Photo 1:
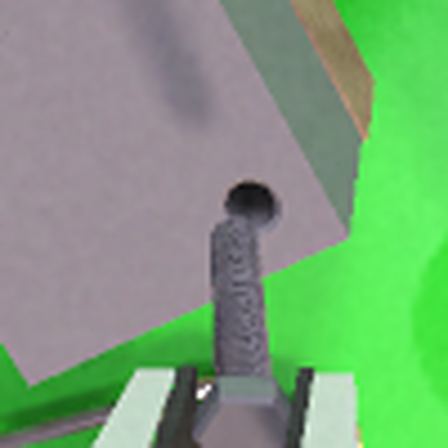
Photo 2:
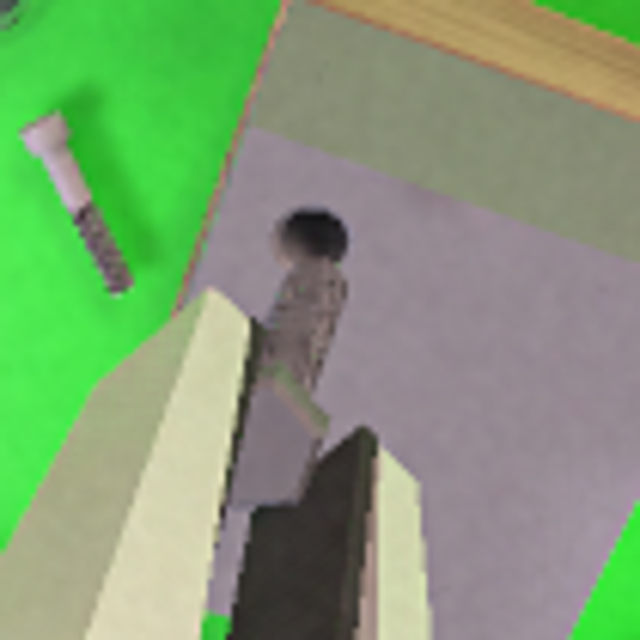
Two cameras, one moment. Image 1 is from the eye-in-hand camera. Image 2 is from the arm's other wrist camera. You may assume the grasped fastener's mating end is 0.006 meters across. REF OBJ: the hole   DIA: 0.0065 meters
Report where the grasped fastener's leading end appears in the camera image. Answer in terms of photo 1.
[234, 237]
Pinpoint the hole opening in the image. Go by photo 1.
[249, 208]
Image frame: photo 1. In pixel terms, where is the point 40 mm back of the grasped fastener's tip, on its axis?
[246, 432]
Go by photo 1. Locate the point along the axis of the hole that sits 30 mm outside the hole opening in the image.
[218, 311]
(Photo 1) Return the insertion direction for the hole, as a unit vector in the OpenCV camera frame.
[0.01, -0.43, 0.90]
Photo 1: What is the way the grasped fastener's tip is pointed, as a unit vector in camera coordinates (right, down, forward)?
[-0.13, -0.51, 0.85]
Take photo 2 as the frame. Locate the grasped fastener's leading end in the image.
[315, 287]
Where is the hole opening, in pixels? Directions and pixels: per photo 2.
[313, 244]
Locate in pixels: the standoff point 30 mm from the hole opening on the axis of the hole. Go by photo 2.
[282, 399]
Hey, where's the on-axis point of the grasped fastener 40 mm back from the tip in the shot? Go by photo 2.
[252, 442]
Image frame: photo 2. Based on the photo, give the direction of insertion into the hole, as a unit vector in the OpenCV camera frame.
[0.01, -0.43, 0.90]
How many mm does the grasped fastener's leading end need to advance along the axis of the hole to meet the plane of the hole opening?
9 mm
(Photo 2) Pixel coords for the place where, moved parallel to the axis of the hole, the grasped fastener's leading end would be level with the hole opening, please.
[323, 247]
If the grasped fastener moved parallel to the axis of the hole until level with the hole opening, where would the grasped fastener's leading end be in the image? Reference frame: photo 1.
[242, 211]
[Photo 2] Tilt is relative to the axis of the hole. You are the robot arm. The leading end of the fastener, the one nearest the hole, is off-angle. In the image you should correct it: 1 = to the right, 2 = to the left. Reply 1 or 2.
2
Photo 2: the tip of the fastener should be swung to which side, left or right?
left
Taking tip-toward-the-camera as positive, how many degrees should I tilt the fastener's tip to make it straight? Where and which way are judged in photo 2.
9 degrees
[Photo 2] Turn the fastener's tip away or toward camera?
toward
